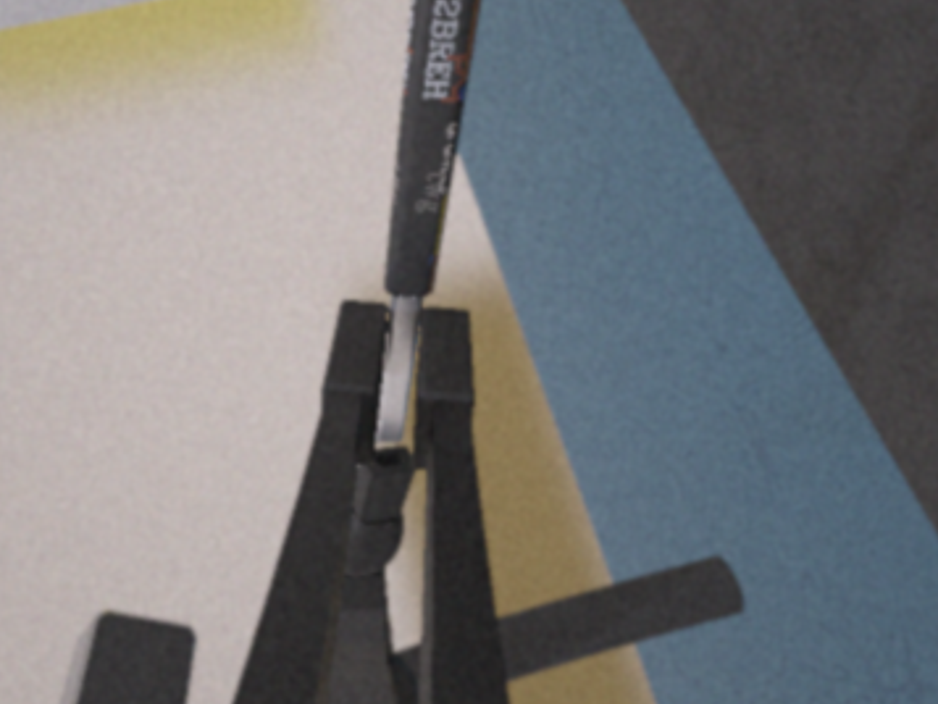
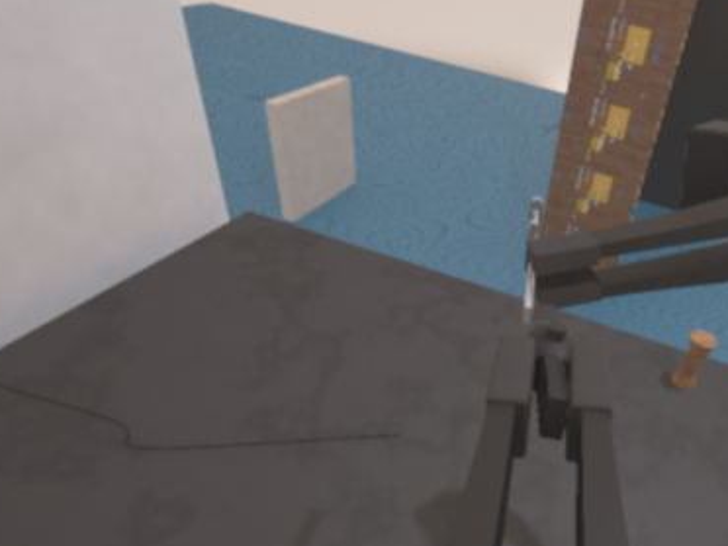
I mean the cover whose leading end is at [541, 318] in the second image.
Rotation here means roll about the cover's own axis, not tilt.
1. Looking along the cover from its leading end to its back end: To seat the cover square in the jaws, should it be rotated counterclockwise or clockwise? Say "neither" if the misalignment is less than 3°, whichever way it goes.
Clockwise

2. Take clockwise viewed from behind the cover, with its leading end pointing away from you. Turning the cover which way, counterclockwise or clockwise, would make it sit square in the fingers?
Counterclockwise
